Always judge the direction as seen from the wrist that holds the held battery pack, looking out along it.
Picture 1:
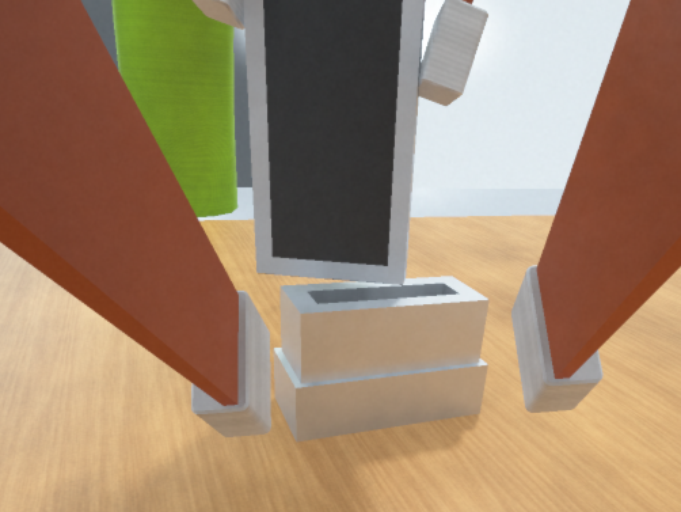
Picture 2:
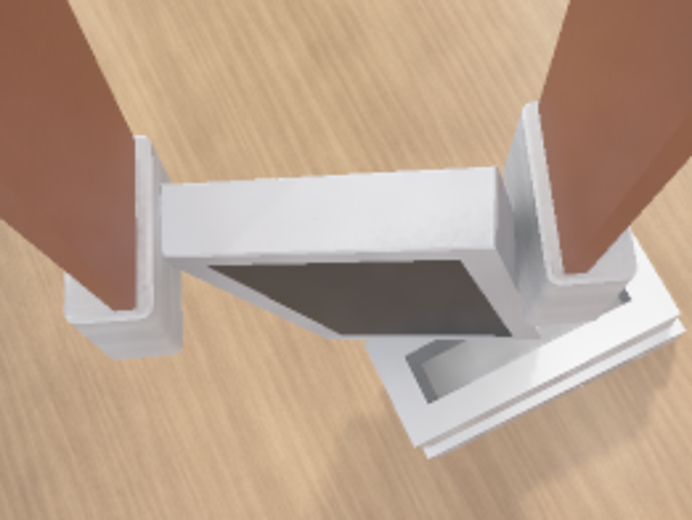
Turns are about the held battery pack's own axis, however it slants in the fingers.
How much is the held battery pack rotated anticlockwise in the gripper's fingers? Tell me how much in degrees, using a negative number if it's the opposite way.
-7
